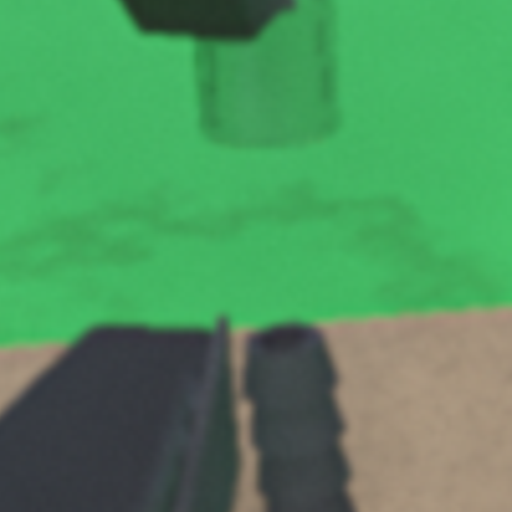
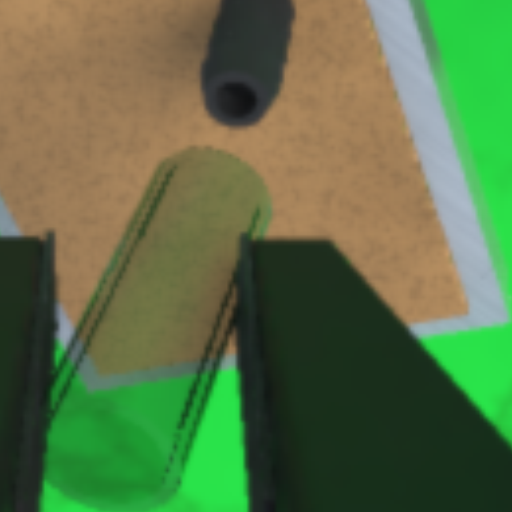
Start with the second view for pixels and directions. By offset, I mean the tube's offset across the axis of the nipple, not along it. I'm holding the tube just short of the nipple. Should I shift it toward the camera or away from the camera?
I should shift it away from the camera.
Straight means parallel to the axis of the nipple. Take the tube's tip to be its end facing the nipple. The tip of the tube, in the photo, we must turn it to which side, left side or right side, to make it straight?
left
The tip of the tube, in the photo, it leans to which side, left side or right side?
right
